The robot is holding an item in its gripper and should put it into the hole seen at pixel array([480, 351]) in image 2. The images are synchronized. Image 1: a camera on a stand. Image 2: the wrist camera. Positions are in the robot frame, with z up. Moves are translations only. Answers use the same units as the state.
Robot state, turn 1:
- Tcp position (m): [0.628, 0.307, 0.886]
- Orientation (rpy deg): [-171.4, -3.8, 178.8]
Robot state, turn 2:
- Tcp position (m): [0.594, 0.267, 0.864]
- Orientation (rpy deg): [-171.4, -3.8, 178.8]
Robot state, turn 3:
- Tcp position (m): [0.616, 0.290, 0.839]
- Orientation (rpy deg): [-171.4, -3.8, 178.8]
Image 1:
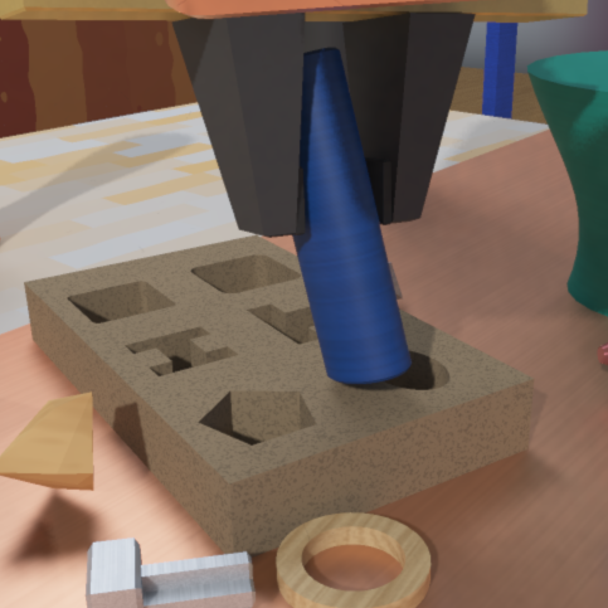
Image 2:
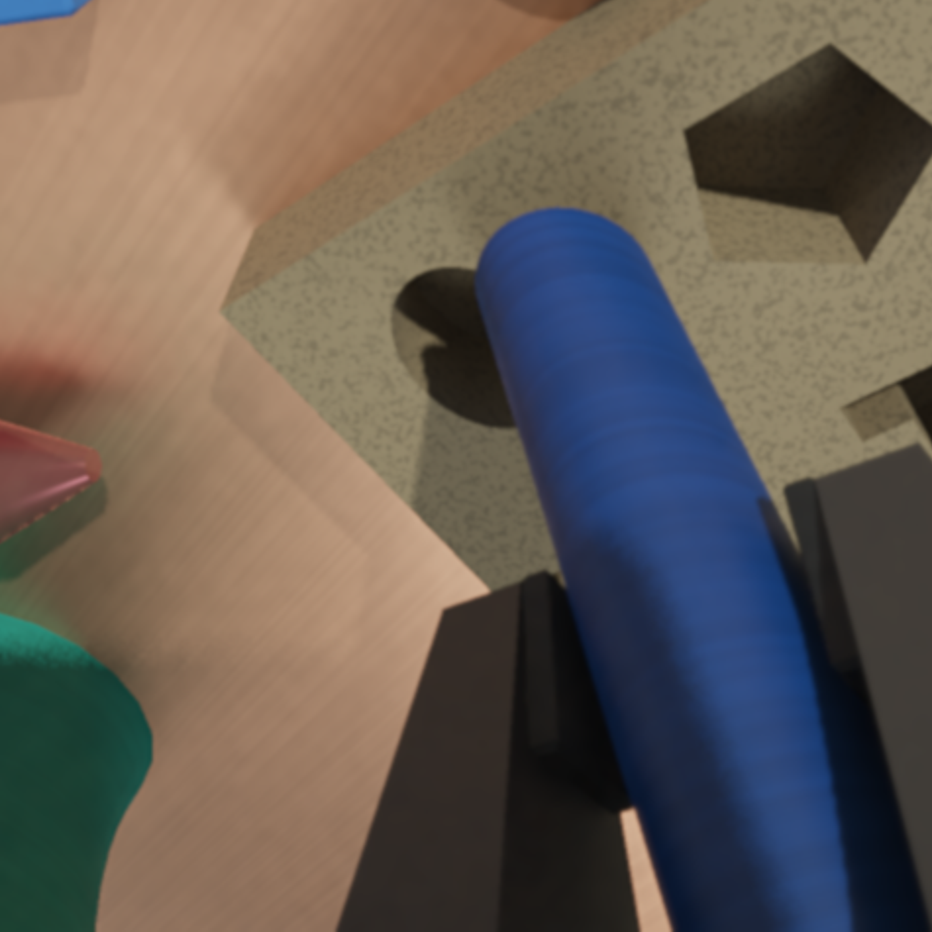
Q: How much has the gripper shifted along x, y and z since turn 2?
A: [0.022, 0.023, -0.025]

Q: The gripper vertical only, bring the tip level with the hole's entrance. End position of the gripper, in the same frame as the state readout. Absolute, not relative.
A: [0.616, 0.290, 0.834]
